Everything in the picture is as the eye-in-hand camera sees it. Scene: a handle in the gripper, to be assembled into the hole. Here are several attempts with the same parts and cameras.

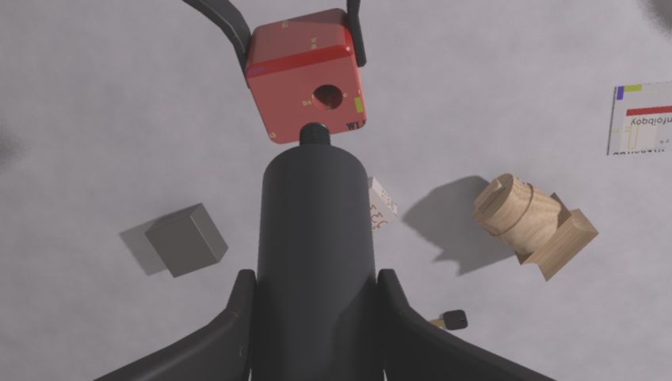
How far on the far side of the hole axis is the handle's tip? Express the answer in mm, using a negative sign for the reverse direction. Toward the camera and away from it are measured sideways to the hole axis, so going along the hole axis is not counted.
1
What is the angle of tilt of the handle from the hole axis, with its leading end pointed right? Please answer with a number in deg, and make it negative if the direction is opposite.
0
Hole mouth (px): [327, 97]

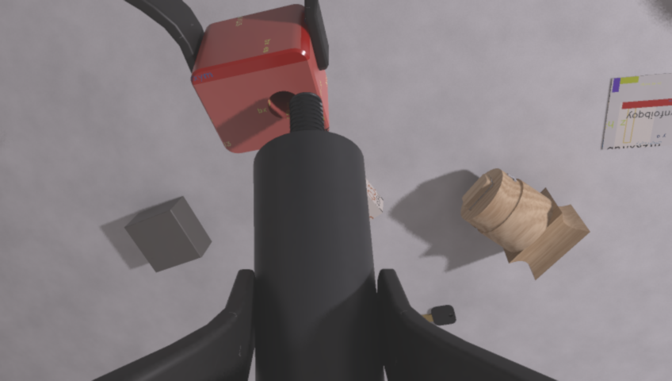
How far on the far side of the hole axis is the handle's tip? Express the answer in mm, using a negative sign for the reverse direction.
-6
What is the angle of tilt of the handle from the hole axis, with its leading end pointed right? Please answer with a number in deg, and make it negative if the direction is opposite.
-3
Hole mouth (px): [284, 105]
